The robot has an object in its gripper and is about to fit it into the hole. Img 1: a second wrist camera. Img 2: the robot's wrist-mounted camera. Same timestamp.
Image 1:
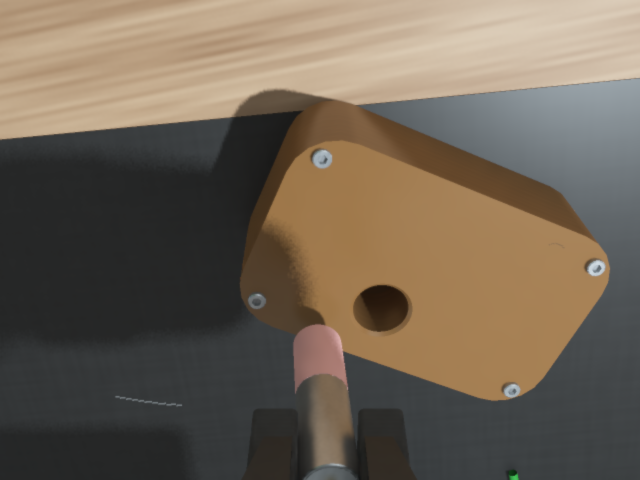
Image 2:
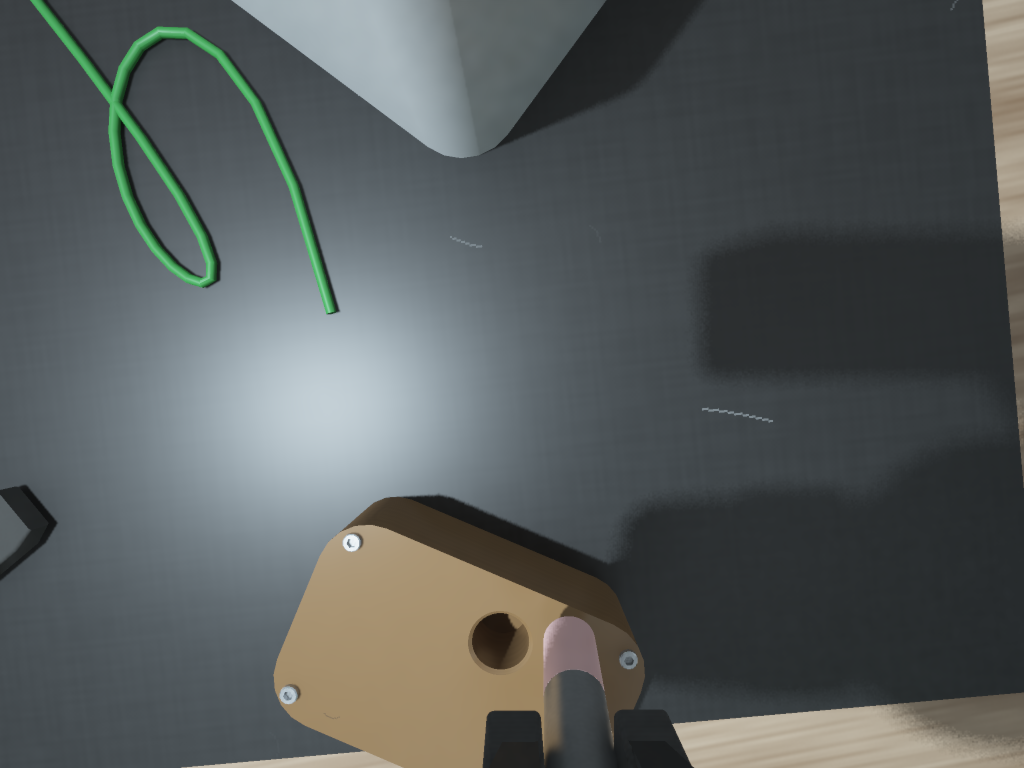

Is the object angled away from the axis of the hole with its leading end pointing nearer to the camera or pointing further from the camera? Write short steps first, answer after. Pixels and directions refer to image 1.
If it were straight, the object would be seen about 36° from end-on
It's seen about 33° from end-on
Its rear end leans 36 - 33 = 3° nearer to the camera, so its leading end points further from the camera
Answer: Further

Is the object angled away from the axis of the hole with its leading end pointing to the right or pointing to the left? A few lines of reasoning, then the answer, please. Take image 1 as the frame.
Leading end at (317, 344)
30 mm back along its center line: (325, 434)
If it were straight, that would be at (319, 440)
The difference has a component of 6.8 px to the right
At about 5.46 px/mm, that's 6.8 / 5.46 = 1.2 mm
Its rear end leans asin(1.2 / 30) = 2° that way, so its leading end points to the left
Answer: Left

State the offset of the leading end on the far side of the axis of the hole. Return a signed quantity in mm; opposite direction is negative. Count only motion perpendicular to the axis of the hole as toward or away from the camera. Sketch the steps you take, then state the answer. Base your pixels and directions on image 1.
Image 1: leading end at (317, 344), hole at (380, 310)
Image 2: leading end at (569, 640), hole at (500, 643)
Let g be the gap along the axis, d the offset away from image 1's camera, and s the offset to the right in image 1
s ≈ -14.7 mm
In image 1 it looks 5.1 mm out along the axis: 0.55 g + 0.83 d + 0.07 s = 5.1
In image 2 it looks -1.7 mm out along the axis: 0.46 g - 0.88 d + 0.16 s = -1.7
Solving: g = 6.9 mm, d = 2.8 mm
Answer: 2.8
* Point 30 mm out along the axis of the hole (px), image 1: (394, 397)
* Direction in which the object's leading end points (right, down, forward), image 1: [-0.05, -0.43, 0.90]
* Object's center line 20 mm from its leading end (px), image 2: (575, 704)
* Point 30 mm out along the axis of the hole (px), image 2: (492, 736)
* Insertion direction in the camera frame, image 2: [0.02, -0.02, 1.00]
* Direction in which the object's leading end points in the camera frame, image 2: [0.06, -0.07, 1.00]
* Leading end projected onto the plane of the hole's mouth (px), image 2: (566, 624)
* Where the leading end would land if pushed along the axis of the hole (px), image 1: (316, 326)

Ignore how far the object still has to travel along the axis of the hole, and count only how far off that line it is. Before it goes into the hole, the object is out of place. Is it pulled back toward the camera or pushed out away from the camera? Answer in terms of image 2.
Pulled back

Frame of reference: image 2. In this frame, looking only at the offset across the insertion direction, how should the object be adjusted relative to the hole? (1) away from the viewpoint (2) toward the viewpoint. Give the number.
1
